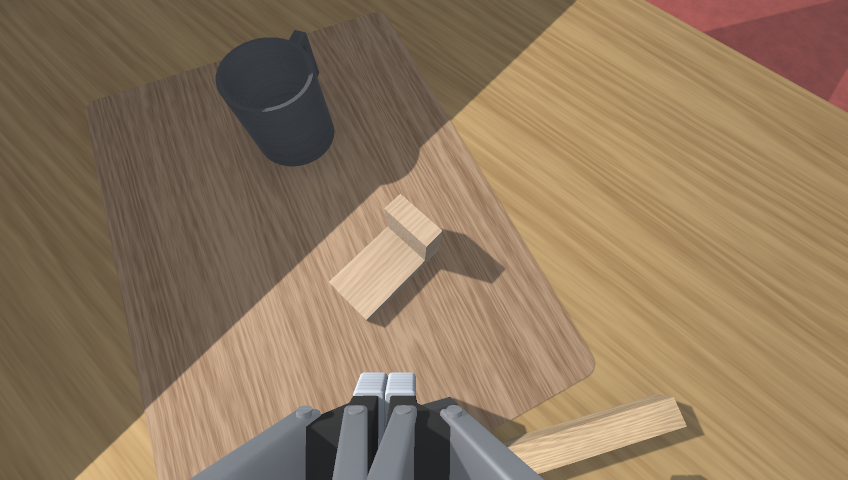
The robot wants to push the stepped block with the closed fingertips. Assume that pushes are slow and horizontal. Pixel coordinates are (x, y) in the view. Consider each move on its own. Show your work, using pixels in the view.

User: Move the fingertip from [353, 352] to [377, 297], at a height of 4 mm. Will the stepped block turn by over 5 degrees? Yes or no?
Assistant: Center of mass: [395, 252]
Looking along the push, its line passes 1 mm left of the center of mass.
That leaves almost no lever to turn it.
Answer: No

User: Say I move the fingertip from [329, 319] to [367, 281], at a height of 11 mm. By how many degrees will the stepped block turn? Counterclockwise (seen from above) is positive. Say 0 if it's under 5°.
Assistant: Center of mass: [395, 252]
The line of the push goes through the center of mass.
That leaves almost no lever to turn it.
Answer: 0
